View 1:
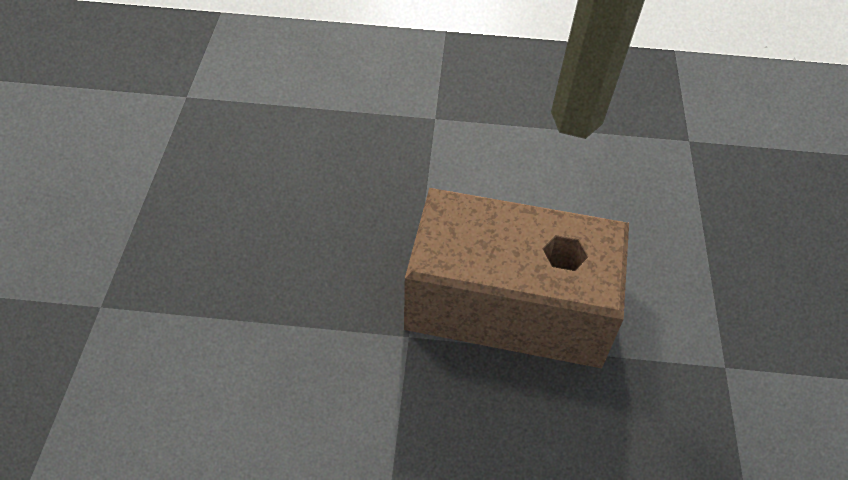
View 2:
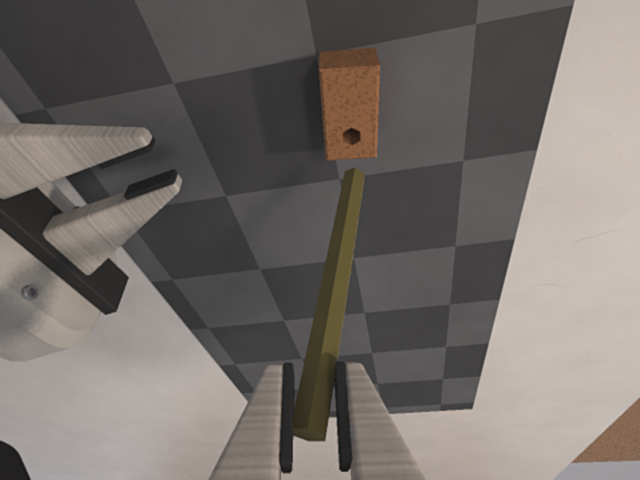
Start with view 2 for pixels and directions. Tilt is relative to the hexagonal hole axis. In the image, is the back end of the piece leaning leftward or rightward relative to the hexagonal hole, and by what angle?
Leftward, 9°

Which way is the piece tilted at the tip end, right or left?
Right

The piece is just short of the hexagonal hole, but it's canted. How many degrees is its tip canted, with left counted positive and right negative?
-9°

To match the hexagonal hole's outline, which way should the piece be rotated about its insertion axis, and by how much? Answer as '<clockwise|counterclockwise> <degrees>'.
counterclockwise 5

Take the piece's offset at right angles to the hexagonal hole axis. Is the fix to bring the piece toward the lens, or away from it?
Away from the lens, 4 mm.

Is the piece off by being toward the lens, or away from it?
Toward the lens, 4 mm.
